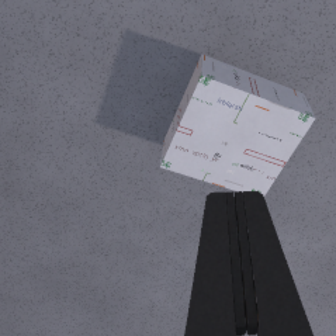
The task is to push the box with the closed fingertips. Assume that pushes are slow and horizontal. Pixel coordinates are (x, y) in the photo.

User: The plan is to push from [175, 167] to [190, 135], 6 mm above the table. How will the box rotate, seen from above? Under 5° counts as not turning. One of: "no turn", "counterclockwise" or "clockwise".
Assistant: clockwise

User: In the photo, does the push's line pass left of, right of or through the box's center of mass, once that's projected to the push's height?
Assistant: Left of it

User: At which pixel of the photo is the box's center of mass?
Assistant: [233, 129]

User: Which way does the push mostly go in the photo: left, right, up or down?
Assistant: up
